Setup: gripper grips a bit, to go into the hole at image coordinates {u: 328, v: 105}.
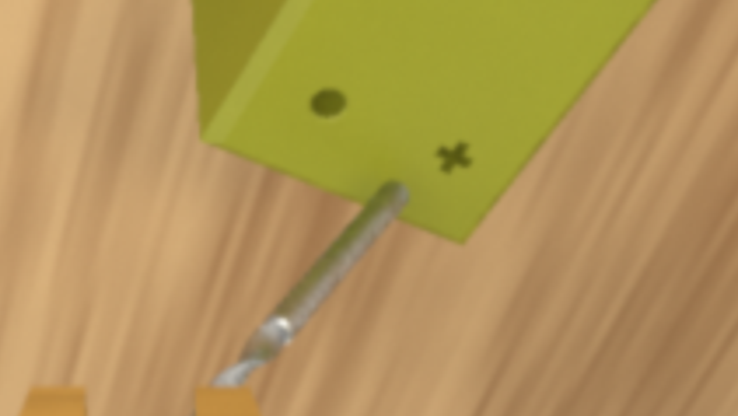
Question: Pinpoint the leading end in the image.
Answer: x=397, y=191
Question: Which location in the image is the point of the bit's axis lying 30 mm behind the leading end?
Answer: x=257, y=354
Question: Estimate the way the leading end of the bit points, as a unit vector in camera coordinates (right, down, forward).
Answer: [0.54, -0.52, 0.66]
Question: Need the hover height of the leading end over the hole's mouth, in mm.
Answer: 2.1 mm
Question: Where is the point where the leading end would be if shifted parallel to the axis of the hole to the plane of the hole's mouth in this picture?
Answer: x=394, y=179
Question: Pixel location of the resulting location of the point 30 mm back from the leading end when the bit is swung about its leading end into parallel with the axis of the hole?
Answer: x=442, y=391
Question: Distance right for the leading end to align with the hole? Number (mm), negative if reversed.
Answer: -5.1
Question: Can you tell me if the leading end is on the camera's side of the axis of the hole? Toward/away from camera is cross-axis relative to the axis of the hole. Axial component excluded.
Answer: No
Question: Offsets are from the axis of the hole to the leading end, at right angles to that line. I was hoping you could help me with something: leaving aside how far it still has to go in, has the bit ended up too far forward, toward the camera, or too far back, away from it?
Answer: back
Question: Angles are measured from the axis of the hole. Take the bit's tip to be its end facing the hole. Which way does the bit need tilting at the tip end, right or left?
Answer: Left
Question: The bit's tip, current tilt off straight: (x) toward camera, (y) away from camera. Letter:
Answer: y
